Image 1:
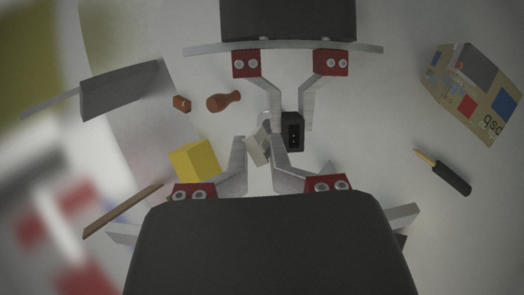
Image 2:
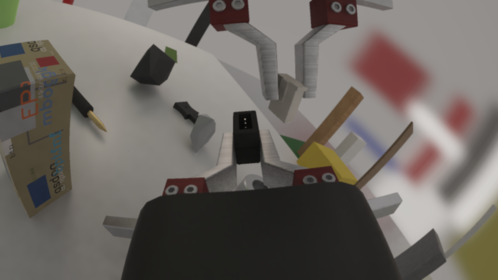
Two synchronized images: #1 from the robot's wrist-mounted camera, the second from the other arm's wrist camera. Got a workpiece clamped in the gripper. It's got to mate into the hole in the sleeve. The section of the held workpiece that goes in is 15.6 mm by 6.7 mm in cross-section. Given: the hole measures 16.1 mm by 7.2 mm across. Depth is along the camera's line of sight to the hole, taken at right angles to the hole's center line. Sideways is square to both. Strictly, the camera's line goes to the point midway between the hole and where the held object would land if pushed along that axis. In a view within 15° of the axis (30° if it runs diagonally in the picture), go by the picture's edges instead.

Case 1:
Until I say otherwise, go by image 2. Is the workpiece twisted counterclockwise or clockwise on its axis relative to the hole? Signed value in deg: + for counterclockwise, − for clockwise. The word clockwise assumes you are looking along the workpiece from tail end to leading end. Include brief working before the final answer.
Across its leading end, its midline runs from (272, 108) to (288, 123)
Matched to the hole, that would run from (277, 108) to (282, 122)
So it's rolled about 26° counterclockwise
Answer: 26
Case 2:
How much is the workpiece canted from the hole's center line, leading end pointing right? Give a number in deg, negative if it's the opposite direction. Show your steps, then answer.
Leading end at (280, 115)
20 mm back along its center line: (291, 82)
If it were straight, that would be at (281, 81)
The difference has a component of 10.4 px right
At about 1.97 px/mm, that's 10.4 / 1.97 = 5.3 mm
Its tail end leans asin(5.3 / 20) = 15° that way, so its leading end points left
Answer: -15
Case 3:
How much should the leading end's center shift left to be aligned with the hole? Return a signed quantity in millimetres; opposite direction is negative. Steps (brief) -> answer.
Leading end at (280, 115), hole at (245, 120)
Gap along the axis ≈ 2.7 mm
Pushed straight in, it lands at (279, 119)
Its miss has a component of 34.9 px right
Scale that way ≈ 1.8 px/mm
Offset = 34.9 / 1.8 = 19.4 mm
Answer: 19.4
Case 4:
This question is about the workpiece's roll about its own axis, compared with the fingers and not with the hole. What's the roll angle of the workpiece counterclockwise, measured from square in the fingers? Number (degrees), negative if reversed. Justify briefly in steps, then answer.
Across its leading end, its midline runs from (272, 108) to (288, 123)
Square in the fingers, that would run from (277, 108) to (282, 122)
So it's rolled about 26° counterclockwise
Answer: 26
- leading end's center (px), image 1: (263, 138)
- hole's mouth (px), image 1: (294, 136)
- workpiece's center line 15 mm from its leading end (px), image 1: (257, 147)
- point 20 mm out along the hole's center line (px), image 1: (300, 148)
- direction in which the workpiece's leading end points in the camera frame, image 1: [0.23, -0.38, 0.90]
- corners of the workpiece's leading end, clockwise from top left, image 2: (267, 108), (276, 107), (293, 122), (284, 123)
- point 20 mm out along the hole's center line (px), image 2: (242, 87)
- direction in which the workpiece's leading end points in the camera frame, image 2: [-0.21, 0.78, 0.59]
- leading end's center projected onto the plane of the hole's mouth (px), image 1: (263, 136)
